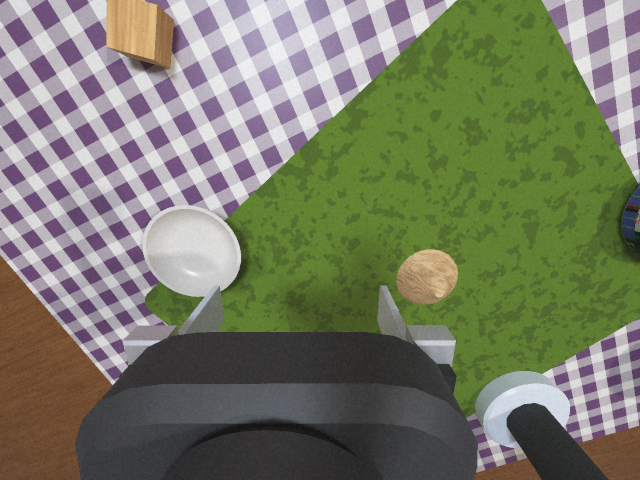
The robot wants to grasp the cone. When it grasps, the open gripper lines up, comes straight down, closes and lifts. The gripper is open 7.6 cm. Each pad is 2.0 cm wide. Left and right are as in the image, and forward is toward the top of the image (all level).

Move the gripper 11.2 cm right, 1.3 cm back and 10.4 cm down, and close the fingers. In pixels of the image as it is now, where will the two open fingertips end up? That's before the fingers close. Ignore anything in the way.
[395, 253] and [484, 253]

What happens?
The fingers miss it, and close on air.
